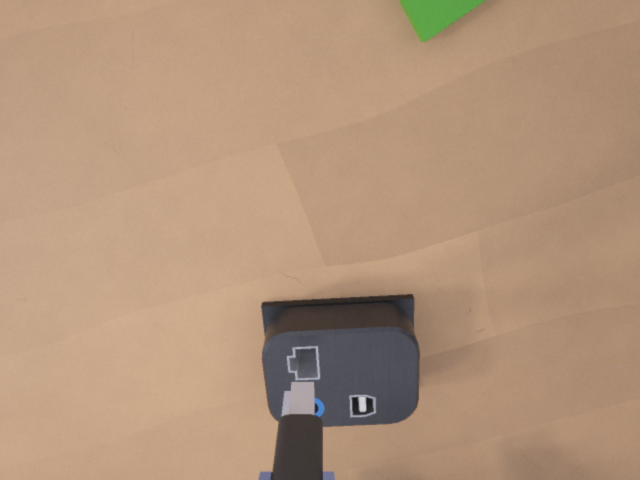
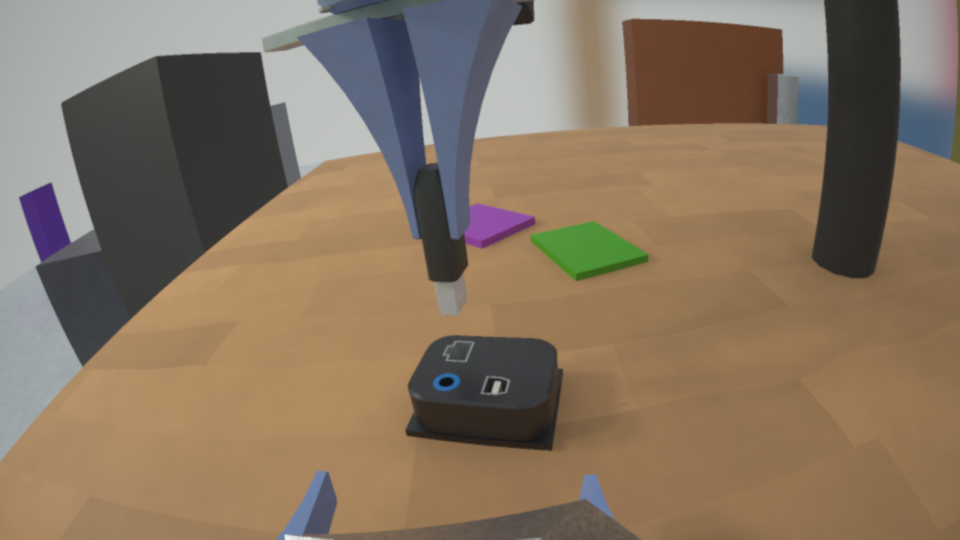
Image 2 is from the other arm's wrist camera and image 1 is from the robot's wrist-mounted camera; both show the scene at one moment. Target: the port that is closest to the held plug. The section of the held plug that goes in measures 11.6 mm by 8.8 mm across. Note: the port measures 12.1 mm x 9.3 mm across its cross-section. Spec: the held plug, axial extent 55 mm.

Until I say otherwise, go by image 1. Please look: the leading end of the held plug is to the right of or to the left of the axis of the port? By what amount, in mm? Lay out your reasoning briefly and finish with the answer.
Leading end at (303, 397), port at (306, 363)
Gap along the axis ≈ 19.0 mm
Pushed straight in, it lands at (305, 358)
Its miss has a component of 1.3 px to the left
Scale that way ≈ 2.96 px/mm
Offset = 1.3 / 2.96 = 0.4 mm
=> left, 0.4 mm
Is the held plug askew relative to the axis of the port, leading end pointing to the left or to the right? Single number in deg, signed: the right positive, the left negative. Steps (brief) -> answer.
Leading end at (303, 397)
20 mm back along its center line: (300, 451)
If it were straight, that would be at (300, 451)
The difference has a component of 0.0 px to the right
At about 3.9 px/mm, that's 0.0 / 3.9 = 0.0 mm
Its rear end leans asin(0.0 / 20) = 0° that way
=> 0
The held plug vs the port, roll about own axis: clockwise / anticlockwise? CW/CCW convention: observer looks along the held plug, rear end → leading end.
clockwise
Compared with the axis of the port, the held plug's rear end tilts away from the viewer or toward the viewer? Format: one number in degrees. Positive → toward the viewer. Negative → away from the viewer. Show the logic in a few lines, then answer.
If it were straight, the held plug would be seen about 41° from end-on
It's seen about 41° from end-on
Its rear end leans 41 - 41 = 0°
=> 0
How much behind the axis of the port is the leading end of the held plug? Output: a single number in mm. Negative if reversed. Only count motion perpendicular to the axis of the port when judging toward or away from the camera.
-2.1
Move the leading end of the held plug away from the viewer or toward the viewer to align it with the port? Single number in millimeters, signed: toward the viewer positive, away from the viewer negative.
-2.1
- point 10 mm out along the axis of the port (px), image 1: (305, 383)
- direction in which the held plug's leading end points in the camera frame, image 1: [0.01, -0.37, 0.93]
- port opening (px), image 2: (460, 351)
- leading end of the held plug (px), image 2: (454, 307)
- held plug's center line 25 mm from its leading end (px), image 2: (445, 247)
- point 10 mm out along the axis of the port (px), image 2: (456, 330)
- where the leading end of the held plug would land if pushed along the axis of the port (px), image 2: (461, 348)
